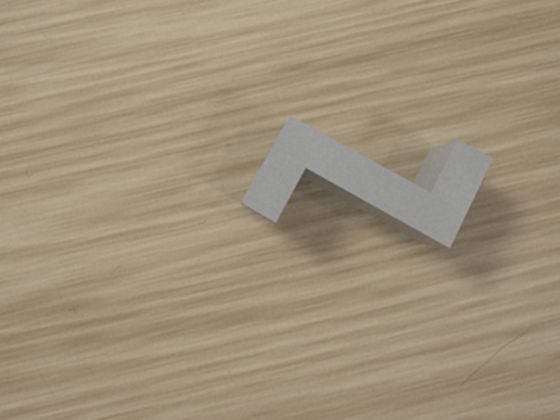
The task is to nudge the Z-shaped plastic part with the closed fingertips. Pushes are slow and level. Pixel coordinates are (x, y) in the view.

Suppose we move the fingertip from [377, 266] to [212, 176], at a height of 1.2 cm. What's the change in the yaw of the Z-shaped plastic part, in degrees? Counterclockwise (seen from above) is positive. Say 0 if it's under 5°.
-21
